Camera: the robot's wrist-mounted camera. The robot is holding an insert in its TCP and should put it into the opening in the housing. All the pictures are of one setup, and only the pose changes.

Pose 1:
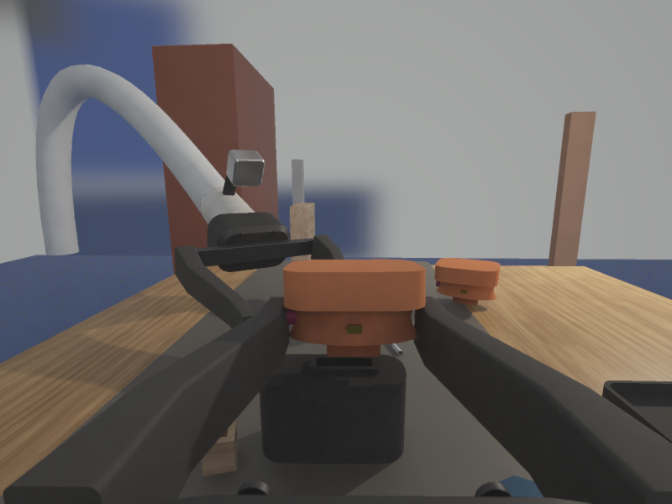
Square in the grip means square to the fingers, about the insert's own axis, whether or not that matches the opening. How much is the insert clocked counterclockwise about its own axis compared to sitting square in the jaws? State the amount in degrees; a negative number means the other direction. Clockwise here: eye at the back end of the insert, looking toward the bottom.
0.0
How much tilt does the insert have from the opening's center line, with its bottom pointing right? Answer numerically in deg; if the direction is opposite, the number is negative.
0.3
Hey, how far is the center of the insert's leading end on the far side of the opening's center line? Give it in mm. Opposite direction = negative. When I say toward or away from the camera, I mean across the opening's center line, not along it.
-4.3
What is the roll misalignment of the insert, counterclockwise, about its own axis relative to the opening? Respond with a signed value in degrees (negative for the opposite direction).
0.0
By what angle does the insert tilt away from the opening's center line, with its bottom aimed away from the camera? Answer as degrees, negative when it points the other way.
-6.8
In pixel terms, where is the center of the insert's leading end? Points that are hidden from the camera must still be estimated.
(353, 354)
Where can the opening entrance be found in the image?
(343, 362)
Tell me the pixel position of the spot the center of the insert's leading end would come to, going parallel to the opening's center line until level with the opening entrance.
(353, 366)

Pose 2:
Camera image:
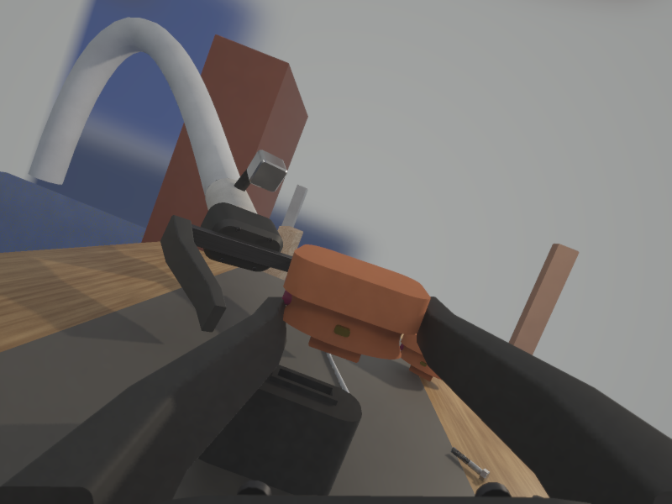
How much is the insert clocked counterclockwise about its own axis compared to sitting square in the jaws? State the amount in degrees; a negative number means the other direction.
-4.3
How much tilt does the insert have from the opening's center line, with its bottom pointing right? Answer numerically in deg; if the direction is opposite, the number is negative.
3.0
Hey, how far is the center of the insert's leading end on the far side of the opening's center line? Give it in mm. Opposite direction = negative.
0.7
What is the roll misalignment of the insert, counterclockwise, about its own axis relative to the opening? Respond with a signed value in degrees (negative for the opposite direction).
-4.3
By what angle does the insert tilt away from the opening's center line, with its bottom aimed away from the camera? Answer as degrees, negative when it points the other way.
4.1
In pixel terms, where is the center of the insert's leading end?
(333, 352)
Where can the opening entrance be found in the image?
(305, 381)
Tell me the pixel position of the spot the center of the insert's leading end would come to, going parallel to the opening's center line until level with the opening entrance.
(319, 387)

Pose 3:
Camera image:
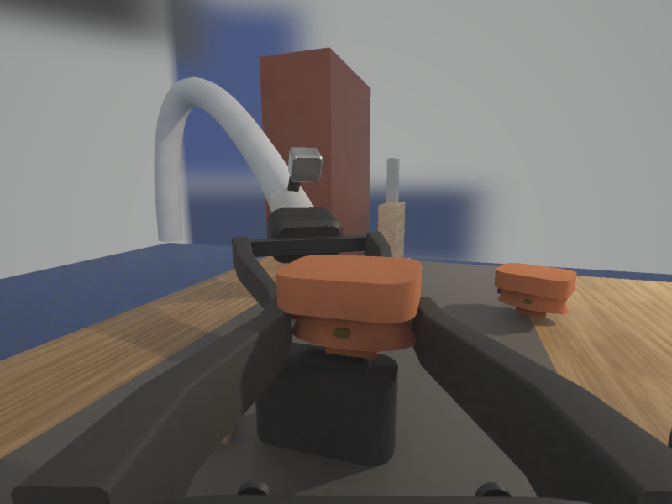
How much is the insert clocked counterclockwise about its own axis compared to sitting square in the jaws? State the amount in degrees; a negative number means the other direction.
-16.4
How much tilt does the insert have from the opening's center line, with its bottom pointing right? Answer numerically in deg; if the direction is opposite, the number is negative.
0.5
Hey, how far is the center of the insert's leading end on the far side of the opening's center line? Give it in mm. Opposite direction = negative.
-1.4
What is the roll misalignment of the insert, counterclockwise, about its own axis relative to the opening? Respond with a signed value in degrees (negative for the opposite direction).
-0.8
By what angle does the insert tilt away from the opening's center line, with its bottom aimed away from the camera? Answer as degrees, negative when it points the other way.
-0.5
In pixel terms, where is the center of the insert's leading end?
(351, 353)
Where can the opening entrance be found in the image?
(336, 356)
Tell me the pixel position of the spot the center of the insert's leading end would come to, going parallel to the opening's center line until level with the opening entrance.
(351, 357)

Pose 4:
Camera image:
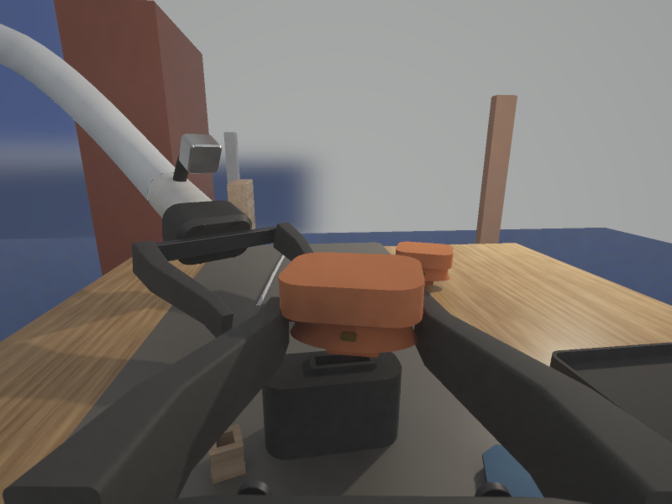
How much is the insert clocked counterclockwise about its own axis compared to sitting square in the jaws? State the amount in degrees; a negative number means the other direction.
-8.5
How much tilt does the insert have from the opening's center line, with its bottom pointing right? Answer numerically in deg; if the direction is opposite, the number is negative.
0.8
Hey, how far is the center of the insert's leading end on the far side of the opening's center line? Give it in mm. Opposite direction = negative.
-8.4
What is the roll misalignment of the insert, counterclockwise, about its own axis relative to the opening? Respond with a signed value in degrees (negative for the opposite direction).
-18.7
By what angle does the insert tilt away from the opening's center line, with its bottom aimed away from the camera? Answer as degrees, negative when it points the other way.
0.0
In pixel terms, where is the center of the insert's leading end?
(352, 352)
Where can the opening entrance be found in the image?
(342, 358)
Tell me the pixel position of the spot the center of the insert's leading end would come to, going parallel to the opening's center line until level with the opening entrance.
(352, 369)

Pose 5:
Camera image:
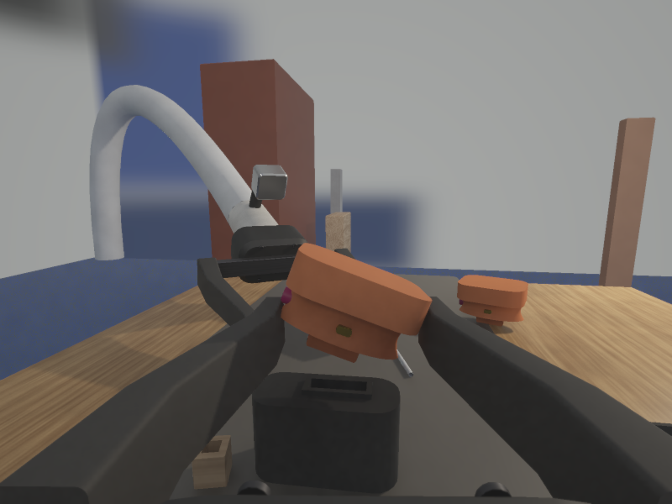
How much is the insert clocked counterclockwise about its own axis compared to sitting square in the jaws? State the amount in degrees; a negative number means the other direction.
0.6
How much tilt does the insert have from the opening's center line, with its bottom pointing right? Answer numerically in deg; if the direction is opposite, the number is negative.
-21.1
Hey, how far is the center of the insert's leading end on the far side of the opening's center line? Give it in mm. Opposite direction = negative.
0.0
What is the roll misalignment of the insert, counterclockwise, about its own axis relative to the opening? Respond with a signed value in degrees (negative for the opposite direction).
6.3
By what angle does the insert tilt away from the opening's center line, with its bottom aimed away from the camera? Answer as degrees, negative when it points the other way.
-2.9
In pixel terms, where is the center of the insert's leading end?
(330, 352)
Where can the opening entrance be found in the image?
(337, 384)
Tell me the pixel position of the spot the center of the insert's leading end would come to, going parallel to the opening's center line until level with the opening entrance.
(330, 384)

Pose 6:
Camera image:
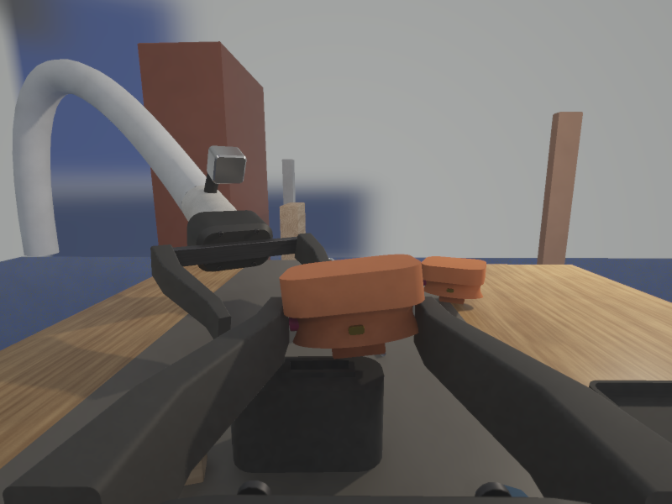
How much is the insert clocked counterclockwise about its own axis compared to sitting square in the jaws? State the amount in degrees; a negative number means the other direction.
-0.3
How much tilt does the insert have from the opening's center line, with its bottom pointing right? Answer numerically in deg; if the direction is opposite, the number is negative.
6.2
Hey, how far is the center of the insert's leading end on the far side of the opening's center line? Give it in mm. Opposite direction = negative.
4.0
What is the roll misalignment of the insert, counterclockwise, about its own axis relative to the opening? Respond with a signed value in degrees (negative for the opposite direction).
-1.3
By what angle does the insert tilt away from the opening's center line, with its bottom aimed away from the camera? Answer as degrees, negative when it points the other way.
-5.6
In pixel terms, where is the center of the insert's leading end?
(359, 354)
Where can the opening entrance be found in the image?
(319, 364)
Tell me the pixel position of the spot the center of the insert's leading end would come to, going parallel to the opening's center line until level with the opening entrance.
(359, 360)

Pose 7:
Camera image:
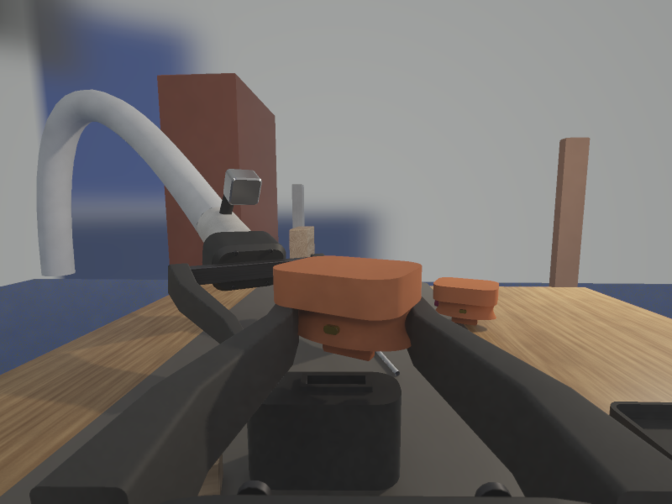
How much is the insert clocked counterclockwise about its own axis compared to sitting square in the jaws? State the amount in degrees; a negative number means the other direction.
-28.3
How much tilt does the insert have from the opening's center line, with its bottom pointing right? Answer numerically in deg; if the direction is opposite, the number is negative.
0.0
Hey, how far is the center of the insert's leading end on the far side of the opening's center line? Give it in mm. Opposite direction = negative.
4.4
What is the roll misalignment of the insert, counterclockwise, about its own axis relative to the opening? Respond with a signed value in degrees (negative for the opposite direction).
-28.3
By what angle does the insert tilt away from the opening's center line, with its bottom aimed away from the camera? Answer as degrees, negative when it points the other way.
0.0
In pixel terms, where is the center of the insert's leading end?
(348, 354)
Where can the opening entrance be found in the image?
(336, 379)
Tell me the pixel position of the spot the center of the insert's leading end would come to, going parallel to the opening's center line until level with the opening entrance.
(348, 375)

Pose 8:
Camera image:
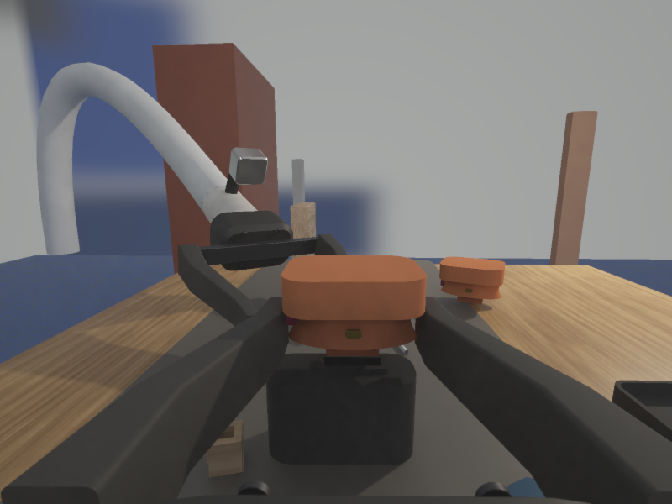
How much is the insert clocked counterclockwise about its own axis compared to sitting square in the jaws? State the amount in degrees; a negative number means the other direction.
0.0
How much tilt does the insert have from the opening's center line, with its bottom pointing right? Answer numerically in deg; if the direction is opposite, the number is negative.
0.0
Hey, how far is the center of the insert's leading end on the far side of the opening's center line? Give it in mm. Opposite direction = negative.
0.0
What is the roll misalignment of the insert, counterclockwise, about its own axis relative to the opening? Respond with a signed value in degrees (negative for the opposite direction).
0.0
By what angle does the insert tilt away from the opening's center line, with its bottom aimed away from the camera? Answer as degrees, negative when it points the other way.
0.0
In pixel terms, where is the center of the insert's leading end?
(352, 353)
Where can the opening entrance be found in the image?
(352, 361)
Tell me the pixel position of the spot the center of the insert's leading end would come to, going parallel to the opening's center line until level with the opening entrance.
(352, 361)
